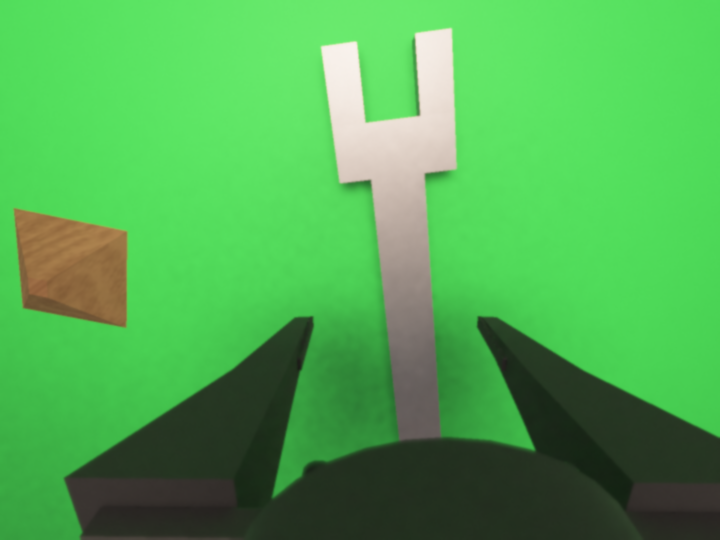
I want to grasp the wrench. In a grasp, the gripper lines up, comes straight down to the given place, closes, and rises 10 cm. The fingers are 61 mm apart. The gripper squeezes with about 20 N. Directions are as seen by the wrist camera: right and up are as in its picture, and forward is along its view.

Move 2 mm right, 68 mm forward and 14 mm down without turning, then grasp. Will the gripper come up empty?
No

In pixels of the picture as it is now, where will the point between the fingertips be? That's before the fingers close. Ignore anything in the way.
[386, 330]

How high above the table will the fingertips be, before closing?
4 mm
